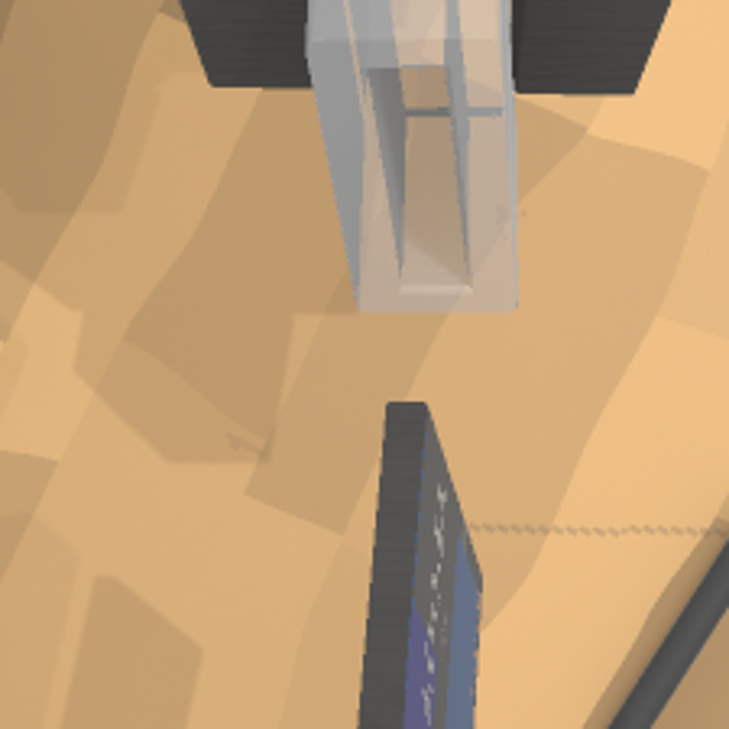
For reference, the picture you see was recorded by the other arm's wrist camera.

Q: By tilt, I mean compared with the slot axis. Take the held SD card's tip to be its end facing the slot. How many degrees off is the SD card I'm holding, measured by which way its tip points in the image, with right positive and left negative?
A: 3.2°
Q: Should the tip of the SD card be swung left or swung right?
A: It should be swung left.
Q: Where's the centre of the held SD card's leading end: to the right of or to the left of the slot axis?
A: right
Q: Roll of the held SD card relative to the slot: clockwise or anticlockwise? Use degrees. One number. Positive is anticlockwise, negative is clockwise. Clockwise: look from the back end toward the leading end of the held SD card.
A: +4.0
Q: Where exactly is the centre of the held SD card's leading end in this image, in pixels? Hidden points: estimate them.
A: (438, 493)
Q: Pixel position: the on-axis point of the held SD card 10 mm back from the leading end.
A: (424, 682)
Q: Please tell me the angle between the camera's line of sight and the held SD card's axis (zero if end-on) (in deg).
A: 68.8 degrees
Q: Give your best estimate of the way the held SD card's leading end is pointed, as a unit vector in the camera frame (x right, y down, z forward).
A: [0.10, -0.79, 0.61]
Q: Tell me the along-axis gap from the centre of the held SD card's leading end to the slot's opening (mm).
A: 19 mm
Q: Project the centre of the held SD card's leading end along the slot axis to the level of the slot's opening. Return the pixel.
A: (442, 189)
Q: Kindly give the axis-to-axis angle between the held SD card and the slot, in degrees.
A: 3.2 degrees
